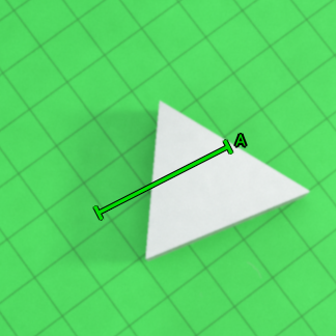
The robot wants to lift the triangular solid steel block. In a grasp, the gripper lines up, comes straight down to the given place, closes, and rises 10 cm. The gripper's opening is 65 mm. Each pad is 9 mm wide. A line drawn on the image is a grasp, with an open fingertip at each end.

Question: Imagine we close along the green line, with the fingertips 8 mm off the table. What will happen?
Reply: A finger hits the triangular solid steel block on the way in.
